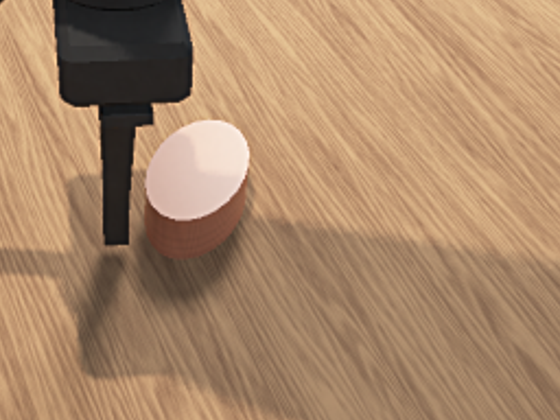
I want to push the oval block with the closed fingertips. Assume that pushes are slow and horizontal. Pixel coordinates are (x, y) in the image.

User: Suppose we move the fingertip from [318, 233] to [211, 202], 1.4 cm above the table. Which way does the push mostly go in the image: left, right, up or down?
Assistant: left

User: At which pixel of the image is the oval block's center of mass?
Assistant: [197, 186]

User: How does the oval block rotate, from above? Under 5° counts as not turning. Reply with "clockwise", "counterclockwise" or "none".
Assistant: clockwise
